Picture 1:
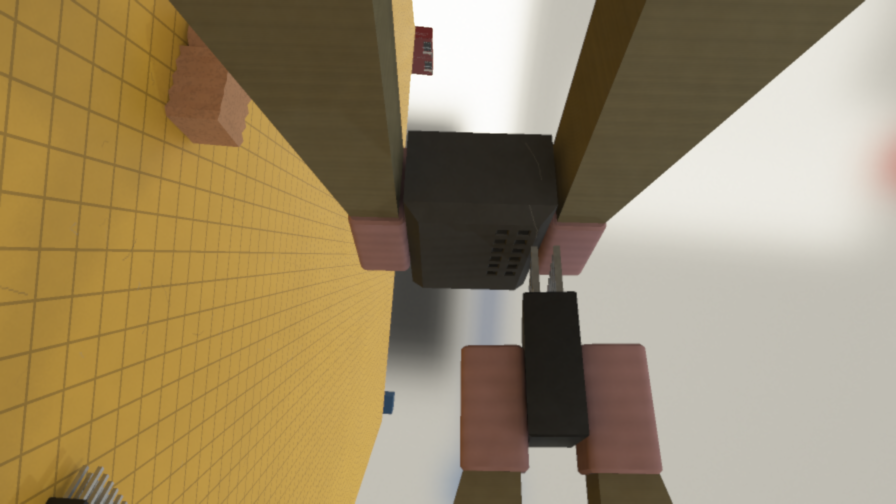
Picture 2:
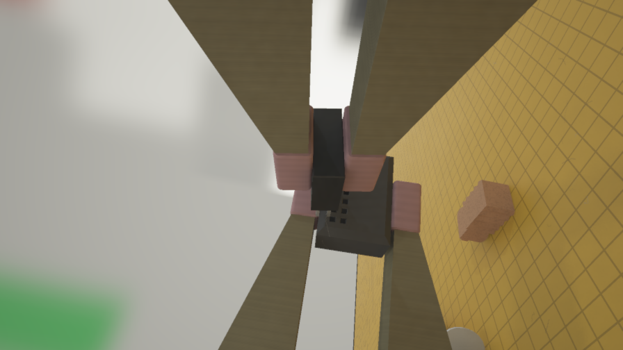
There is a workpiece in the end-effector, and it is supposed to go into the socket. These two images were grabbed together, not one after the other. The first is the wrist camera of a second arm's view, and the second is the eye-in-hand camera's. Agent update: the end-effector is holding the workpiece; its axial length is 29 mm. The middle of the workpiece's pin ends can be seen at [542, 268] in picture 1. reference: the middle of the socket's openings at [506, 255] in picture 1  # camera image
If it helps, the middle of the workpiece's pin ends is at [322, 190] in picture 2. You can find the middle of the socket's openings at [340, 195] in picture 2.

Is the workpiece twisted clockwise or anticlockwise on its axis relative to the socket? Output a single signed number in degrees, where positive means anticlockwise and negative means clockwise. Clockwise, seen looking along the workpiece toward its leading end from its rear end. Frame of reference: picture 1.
8.3
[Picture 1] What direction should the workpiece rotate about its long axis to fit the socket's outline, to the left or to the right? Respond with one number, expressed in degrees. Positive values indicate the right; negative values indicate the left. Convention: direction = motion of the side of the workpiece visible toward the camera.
8.3
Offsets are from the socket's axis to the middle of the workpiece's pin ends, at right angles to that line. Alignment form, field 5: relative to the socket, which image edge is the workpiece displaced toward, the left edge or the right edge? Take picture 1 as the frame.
Right edge
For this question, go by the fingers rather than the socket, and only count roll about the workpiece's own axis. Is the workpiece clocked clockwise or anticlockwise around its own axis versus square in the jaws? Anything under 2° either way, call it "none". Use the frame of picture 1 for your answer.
none
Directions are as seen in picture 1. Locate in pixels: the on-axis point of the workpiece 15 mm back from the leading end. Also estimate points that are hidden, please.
[548, 352]
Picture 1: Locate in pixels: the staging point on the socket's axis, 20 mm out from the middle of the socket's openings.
[509, 367]
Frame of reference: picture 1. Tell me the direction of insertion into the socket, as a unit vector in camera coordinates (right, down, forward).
[0.02, -0.91, 0.42]
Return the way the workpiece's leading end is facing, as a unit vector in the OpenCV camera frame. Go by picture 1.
[0.02, -0.91, 0.42]
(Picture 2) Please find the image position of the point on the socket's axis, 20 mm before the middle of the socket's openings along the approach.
[347, 165]
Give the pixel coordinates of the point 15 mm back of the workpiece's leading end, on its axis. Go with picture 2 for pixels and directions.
[325, 167]
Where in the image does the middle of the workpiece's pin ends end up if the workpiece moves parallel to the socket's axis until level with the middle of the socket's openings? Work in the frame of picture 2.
[322, 193]
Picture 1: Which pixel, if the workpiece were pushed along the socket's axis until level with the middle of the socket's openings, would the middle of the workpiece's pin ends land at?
[541, 255]
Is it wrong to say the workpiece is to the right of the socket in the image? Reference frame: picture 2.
Yes
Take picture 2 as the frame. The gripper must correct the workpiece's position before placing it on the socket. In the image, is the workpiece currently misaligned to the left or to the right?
To the left
